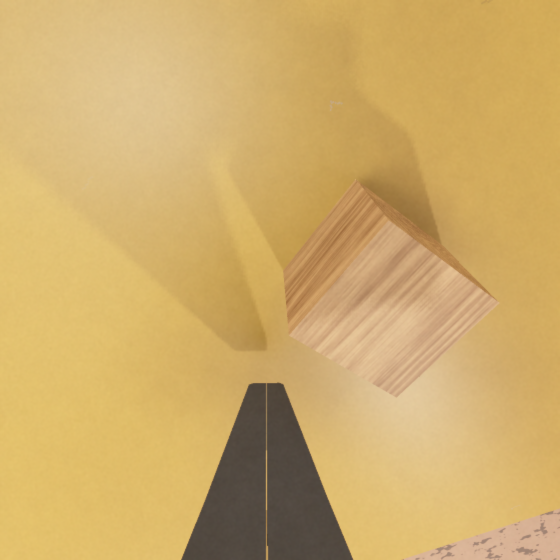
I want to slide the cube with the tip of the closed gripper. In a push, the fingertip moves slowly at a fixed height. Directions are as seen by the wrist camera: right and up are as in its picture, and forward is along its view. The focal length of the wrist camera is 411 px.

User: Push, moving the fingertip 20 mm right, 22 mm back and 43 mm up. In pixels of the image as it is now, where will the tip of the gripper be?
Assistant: (338, 246)

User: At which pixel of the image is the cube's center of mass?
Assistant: (375, 284)

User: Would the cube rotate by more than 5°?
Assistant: Yes

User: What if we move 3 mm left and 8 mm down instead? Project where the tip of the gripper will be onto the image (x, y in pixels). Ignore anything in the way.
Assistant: (256, 413)
